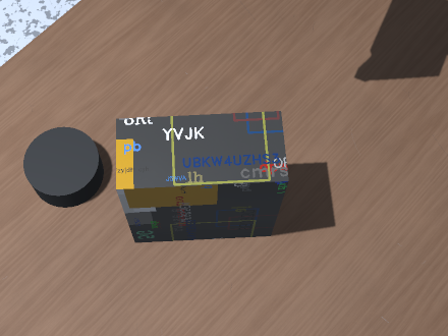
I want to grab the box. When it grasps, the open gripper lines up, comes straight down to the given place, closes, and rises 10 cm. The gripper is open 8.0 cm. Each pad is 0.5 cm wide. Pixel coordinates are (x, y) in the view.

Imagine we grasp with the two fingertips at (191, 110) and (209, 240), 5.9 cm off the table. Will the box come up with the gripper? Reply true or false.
true
